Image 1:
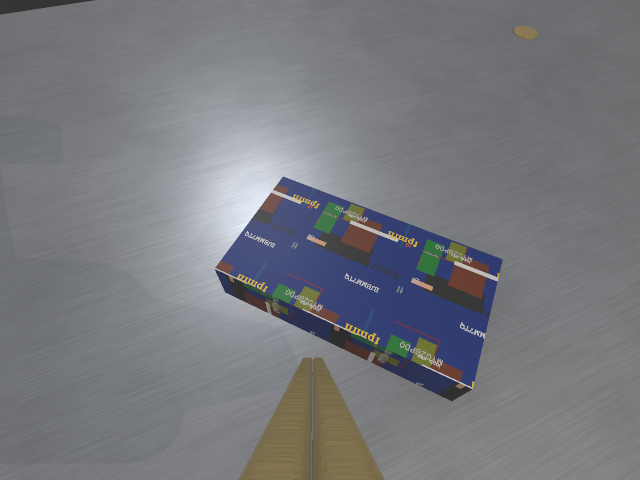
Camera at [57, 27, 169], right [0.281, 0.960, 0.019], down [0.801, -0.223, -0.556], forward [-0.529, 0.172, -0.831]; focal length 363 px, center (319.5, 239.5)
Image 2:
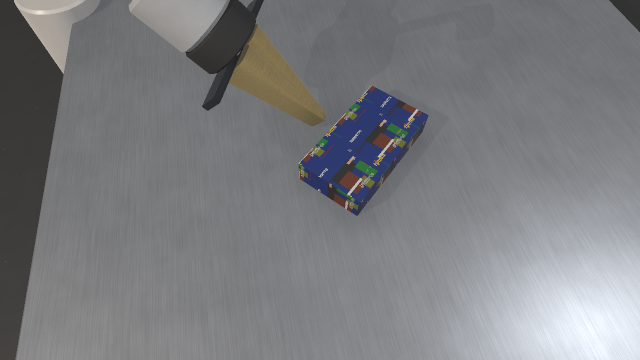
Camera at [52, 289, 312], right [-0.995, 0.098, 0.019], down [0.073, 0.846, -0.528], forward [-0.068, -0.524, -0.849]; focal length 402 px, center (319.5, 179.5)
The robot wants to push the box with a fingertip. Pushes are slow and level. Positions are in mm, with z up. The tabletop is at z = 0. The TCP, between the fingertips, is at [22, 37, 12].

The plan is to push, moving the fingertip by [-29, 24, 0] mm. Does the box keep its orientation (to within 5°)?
Yes.
